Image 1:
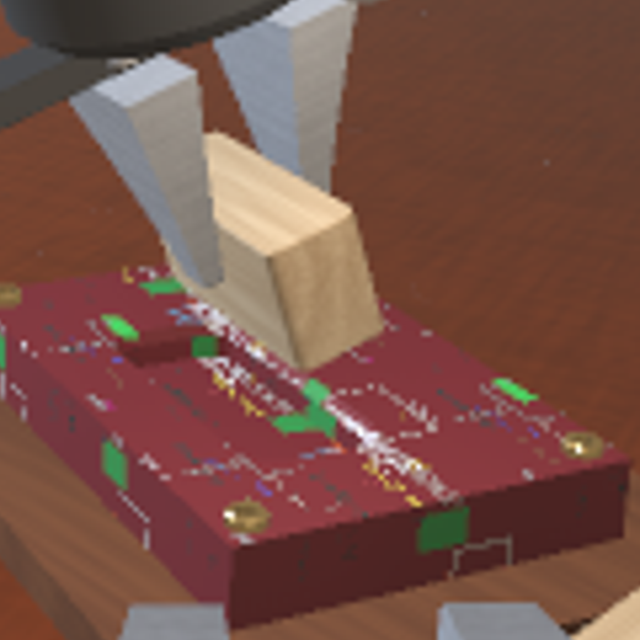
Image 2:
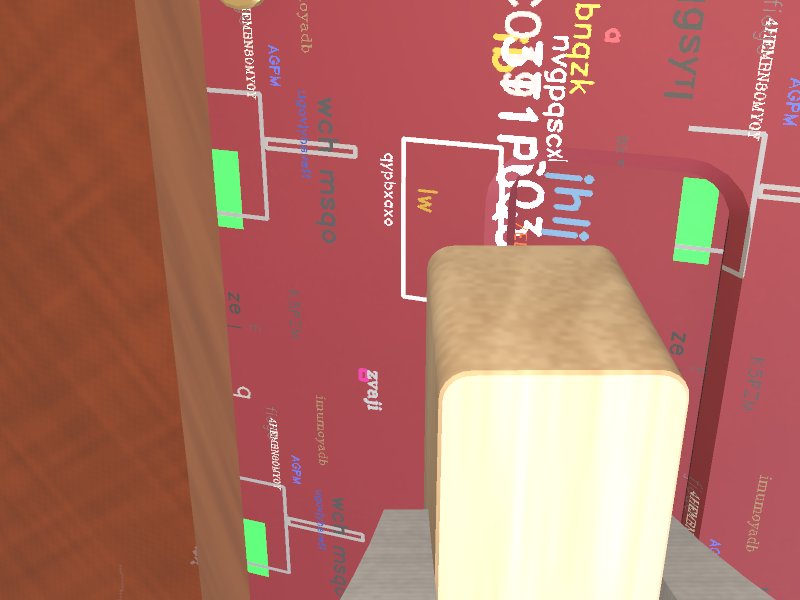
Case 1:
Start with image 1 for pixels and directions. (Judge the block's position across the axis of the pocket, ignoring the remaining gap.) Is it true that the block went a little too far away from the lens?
Yes
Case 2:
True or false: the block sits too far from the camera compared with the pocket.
True
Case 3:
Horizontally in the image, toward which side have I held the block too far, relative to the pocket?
The right.
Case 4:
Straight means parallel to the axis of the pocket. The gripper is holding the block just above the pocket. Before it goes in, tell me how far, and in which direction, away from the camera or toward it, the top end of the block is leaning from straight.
10 degrees, toward the camera
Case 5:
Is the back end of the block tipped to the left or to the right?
left
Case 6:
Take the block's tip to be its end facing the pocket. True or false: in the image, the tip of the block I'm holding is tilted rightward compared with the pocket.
True
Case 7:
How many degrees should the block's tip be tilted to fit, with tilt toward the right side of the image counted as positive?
-16°
